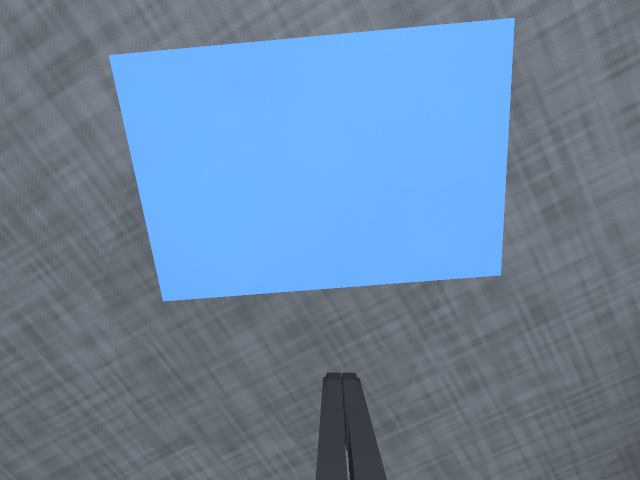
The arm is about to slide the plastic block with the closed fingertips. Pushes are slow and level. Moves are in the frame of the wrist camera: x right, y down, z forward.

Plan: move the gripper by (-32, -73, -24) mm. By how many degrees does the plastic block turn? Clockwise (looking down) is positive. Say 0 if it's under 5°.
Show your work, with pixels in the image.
The push goes from (340, 379) to (241, 170).
In the image, it goes mostly up.
The center of mass is at (320, 165).
The push's line passes left of the center of mass.
Pushing up, left of the center of mass, turns it clockwise.
Answer: 32

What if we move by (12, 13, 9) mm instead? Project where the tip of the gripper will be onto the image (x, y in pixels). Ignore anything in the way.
(369, 404)

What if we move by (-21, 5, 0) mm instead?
(283, 394)
